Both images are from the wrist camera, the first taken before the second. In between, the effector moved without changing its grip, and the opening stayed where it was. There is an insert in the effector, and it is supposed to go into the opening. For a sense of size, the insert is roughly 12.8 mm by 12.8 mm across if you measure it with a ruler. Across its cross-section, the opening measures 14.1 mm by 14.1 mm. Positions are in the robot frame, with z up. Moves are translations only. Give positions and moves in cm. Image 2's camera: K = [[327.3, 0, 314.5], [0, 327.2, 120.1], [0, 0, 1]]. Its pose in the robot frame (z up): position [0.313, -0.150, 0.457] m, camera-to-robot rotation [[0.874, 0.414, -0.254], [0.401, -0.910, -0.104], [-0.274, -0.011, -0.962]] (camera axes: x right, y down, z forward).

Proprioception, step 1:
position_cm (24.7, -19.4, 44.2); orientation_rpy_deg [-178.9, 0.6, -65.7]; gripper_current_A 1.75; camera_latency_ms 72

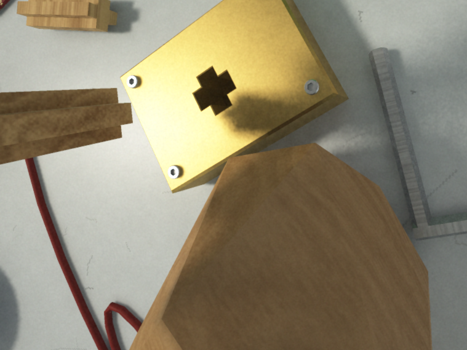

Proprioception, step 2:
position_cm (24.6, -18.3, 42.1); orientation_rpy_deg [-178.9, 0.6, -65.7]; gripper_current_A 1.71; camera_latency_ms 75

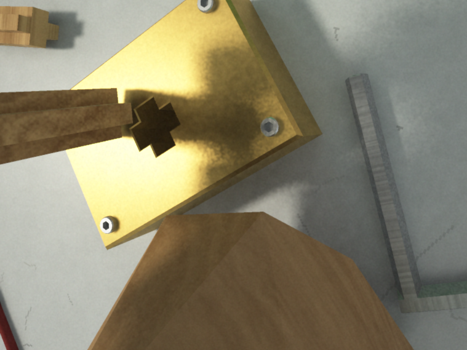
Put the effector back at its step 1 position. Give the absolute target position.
(24.7, -19.4, 44.2)
